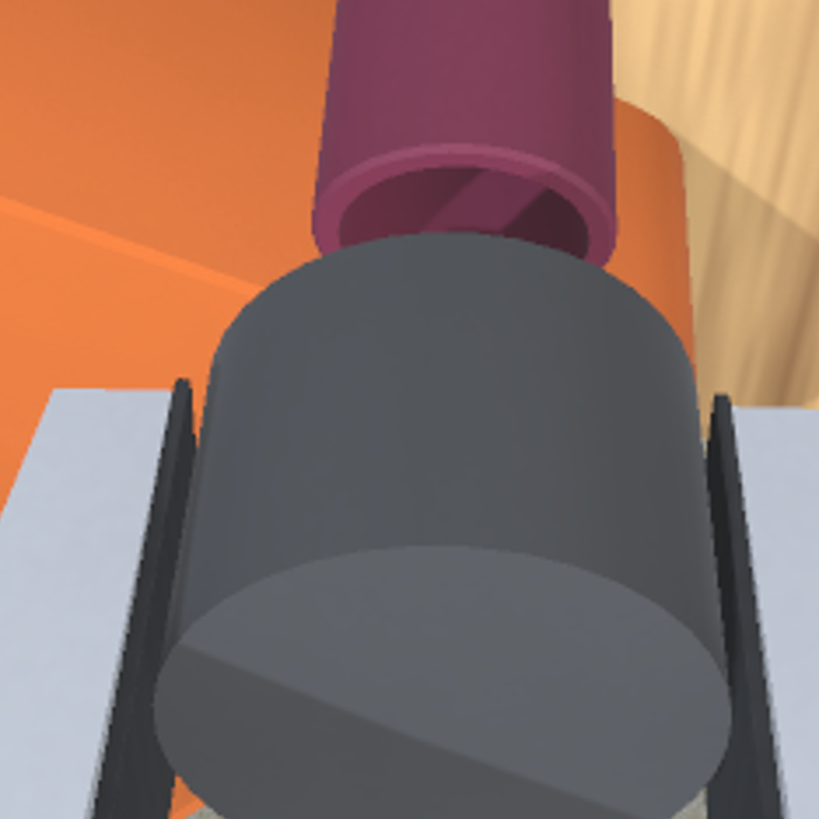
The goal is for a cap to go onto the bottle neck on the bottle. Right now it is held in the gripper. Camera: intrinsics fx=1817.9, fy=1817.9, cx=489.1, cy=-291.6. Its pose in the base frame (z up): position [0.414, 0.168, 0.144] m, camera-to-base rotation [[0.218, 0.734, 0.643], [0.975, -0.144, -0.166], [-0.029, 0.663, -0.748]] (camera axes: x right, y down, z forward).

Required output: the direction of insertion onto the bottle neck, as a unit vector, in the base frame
[0.00, 0.00, -1.00]
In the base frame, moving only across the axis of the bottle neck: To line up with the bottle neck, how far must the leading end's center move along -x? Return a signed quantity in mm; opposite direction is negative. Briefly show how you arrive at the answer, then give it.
Move right ≈ 0.2 mm, along [0.25, 0.97, 0.00]
Move farther from the camera ≈ 3.3 mm, along [0.97, -0.25, 0.00]
x: 0.2 × 0.25 + 3.3 × 0.97 = 3.3 mm
Answer: -3.3
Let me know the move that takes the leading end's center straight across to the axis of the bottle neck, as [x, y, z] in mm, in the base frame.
[3.3, -0.7, 0.0]
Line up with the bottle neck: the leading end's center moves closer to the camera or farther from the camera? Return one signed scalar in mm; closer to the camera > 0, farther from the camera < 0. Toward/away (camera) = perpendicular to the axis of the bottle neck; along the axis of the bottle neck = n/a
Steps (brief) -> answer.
Leading end at (452, 401), bottle neck at (463, 239)
Gap along the axis ≈ 10.7 mm
Pushed straight on, it lands at (461, 203)
Its miss has a component of 36.1 px closer to the camera
Scale that way ≈ 10.8 px/mm
Offset = 36.1 / 10.8 = 3.3 mm
Answer: -3.3
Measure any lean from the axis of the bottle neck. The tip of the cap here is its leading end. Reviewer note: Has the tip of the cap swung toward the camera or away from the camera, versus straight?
The tip has swung 11° away from the camera.
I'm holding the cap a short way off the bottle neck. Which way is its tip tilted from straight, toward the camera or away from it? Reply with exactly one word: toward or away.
away
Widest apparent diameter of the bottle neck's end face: 306 px
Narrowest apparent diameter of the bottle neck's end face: 169 px
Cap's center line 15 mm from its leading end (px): (442, 717)
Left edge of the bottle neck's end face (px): (310, 232)
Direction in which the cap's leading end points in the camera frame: [0.01, -0.51, 0.86]
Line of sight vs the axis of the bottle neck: 58°
